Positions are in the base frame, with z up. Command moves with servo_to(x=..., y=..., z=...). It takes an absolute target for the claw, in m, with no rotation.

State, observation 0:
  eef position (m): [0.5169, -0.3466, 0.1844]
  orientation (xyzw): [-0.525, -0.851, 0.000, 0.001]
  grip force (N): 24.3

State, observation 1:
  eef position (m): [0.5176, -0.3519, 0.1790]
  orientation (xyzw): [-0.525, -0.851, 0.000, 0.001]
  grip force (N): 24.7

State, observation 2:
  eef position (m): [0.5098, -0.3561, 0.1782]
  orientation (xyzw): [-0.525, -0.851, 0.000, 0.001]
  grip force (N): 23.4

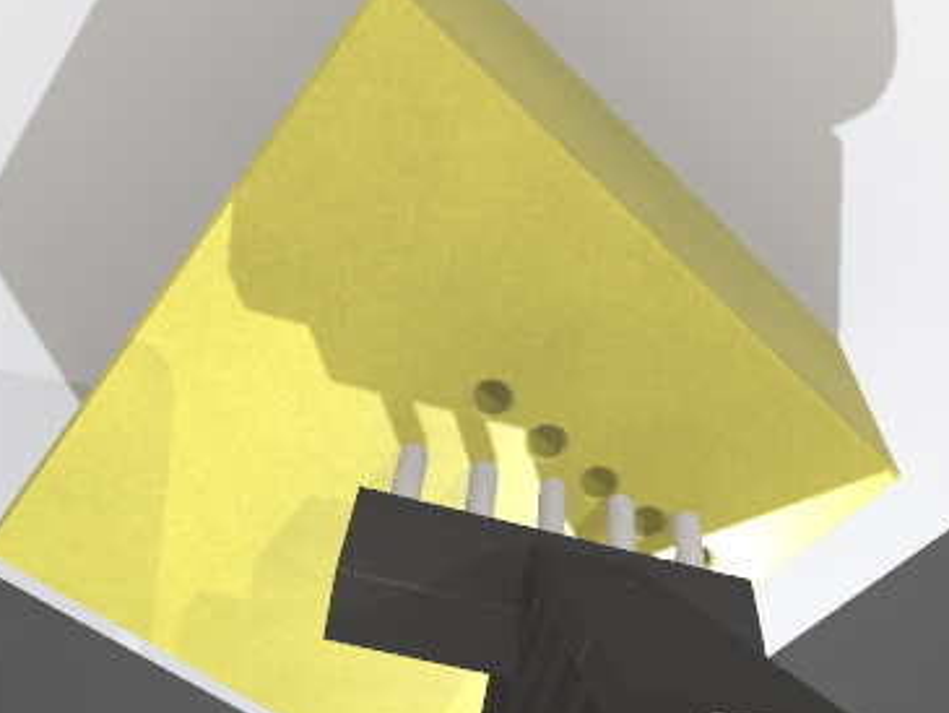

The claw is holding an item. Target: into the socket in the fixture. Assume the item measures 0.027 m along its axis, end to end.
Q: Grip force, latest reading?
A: 23.4 N

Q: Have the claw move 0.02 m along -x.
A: servo_to(x=0.4898, y=-0.3561, z=0.1782)

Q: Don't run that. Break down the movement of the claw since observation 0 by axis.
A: [-0.0071, -0.0095, -0.0062]

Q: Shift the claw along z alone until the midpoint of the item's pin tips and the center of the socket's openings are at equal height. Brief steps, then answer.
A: Now at [0.5098, -0.3561, 0.1782]
Move by [0.0000, 0.0000, -0.0013]
x: 0.5098 + 0.0000 = 0.5098
y: -0.3561 + 0.0000 = -0.3561
z: 0.1782 - 0.0013 = 0.1769
Answer: servo_to(x=0.5098, y=-0.3561, z=0.1769)
